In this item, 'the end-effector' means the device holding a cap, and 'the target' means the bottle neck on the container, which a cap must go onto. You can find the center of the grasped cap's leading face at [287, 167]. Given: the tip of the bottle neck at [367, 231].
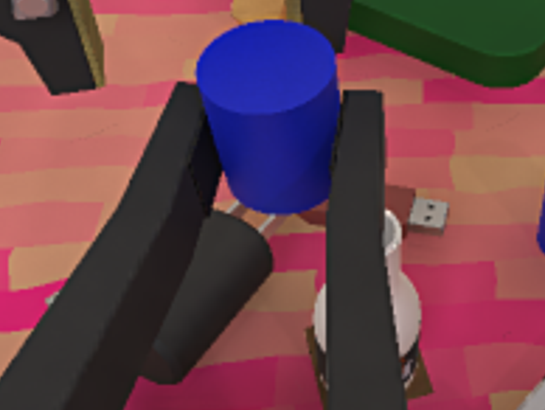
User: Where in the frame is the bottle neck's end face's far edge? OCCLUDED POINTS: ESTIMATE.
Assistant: [365, 204]

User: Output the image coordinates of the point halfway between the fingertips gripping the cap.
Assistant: [285, 116]

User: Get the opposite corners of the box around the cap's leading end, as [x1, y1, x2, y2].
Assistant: [226, 124, 347, 215]

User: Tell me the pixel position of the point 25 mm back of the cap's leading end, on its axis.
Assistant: [268, 73]

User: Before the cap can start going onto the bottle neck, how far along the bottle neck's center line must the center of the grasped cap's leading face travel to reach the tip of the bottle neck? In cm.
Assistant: 3.59 cm

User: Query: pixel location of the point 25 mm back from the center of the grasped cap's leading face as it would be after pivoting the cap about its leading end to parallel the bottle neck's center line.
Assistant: [276, 69]

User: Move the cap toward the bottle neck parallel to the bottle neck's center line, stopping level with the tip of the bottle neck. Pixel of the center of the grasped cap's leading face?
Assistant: [299, 274]

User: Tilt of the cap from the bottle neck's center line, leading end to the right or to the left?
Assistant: right

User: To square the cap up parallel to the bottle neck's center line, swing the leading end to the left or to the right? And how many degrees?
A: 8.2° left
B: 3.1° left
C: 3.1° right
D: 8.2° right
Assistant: B

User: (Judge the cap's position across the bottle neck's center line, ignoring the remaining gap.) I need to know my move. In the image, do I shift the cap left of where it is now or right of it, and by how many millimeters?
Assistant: Right of it, 15.7 mm

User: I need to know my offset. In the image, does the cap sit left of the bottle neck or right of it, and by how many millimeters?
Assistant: Left of it, 15.7 mm

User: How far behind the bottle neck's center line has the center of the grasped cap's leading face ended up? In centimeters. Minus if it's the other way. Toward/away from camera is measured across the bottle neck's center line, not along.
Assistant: -1.05
